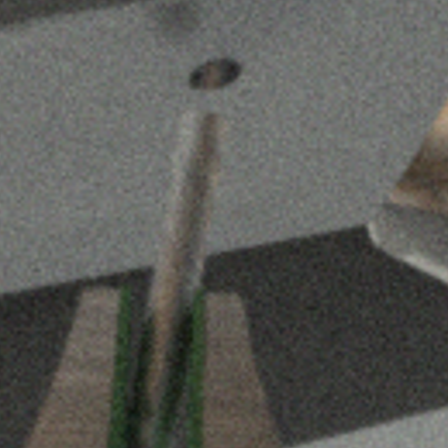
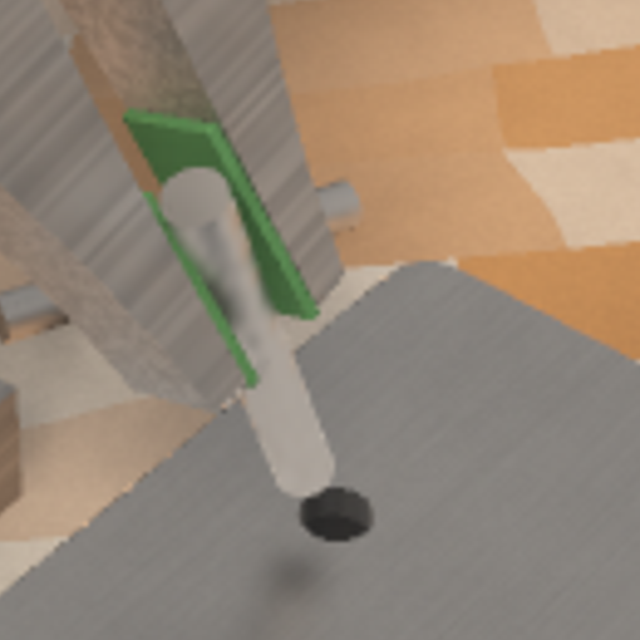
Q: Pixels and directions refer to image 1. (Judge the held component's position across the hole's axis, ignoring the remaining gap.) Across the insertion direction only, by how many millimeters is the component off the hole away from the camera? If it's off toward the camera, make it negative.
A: -2 mm

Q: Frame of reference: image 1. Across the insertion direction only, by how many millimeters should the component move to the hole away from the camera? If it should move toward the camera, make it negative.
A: +2 mm

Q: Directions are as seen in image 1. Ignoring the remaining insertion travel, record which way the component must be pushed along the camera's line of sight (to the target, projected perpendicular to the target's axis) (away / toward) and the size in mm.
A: Away, 2 mm

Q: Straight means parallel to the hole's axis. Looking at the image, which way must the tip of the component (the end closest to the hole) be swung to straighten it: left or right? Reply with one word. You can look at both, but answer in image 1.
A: left

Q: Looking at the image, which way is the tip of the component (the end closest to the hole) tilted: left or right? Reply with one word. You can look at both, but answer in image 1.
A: right

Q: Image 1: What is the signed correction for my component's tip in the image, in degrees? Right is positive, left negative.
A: -21°

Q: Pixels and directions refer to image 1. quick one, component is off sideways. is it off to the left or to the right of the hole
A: to the left

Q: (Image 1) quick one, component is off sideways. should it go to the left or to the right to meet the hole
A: to the right

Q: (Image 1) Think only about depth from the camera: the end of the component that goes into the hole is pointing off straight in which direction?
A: Away from the camera
